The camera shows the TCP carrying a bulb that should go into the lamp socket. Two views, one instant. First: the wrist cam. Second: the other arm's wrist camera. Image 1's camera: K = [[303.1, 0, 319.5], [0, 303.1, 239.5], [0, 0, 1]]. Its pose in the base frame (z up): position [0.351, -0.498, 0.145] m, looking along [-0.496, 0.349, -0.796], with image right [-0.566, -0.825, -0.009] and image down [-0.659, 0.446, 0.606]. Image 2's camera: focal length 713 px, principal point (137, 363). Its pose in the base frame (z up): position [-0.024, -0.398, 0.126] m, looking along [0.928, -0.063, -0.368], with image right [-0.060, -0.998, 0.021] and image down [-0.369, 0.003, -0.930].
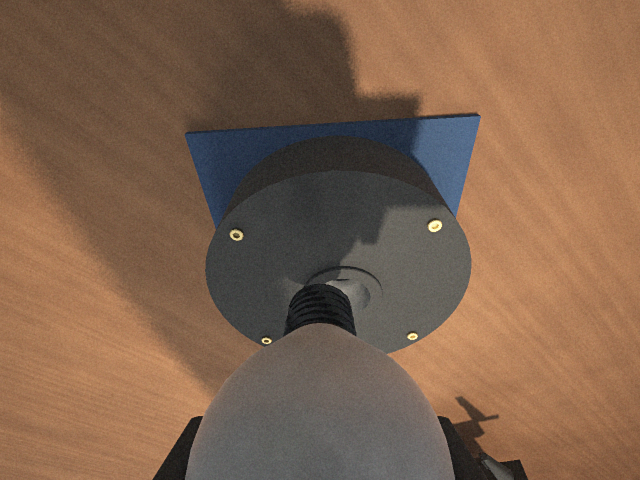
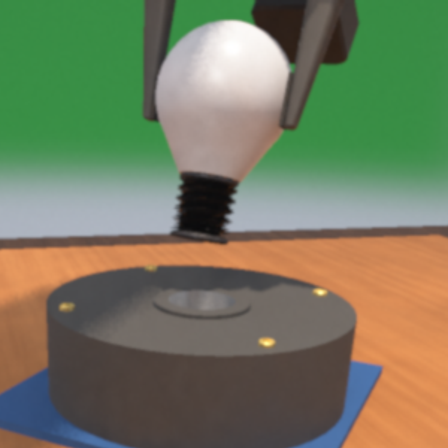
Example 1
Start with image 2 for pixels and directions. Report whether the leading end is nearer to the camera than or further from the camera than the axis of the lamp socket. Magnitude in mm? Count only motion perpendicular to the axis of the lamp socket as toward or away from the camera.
19.2 mm further
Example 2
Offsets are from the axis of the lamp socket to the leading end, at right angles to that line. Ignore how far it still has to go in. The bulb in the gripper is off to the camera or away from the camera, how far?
Away from the camera, 19.2 mm.
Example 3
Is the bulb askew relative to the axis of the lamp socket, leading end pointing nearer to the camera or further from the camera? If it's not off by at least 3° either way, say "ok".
nearer
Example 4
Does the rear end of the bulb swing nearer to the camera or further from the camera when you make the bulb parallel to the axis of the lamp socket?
nearer
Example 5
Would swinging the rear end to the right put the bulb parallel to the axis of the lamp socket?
no
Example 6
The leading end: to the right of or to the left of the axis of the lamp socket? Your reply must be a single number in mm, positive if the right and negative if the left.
-2.7
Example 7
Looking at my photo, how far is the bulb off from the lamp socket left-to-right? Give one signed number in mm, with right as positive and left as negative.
-2.7 mm
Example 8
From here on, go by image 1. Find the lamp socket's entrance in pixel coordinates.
(342, 298)
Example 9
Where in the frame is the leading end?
(320, 309)
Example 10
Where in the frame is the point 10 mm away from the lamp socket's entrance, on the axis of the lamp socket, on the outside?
(343, 315)
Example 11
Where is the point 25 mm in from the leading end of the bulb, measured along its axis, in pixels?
(320, 354)
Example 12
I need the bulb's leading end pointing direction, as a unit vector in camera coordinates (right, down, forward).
[0.00, -0.37, 0.93]
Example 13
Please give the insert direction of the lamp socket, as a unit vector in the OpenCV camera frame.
[0.01, -0.61, 0.80]
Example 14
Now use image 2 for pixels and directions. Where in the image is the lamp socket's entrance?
(201, 299)
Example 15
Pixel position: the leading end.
(198, 240)
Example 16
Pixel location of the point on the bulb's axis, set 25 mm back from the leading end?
(209, 180)
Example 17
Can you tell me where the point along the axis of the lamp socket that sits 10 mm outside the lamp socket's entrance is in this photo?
(203, 275)
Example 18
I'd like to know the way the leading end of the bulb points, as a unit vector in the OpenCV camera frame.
[-0.17, 0.98, 0.14]
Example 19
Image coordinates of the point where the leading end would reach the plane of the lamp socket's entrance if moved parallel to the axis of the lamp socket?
(196, 287)
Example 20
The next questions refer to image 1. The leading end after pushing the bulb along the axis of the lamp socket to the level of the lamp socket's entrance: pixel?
(320, 274)
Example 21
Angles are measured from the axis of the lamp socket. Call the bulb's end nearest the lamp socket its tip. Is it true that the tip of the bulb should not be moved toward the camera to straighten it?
No
